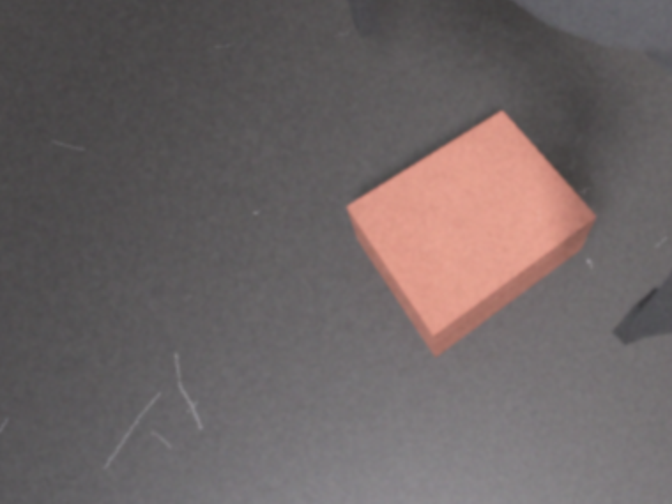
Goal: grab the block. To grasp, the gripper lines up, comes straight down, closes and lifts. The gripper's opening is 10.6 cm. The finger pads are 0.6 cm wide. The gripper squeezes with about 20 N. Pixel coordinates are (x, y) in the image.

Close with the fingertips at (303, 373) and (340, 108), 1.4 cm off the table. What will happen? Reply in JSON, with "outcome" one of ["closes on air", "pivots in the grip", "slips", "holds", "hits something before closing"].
{"outcome": "closes on air"}
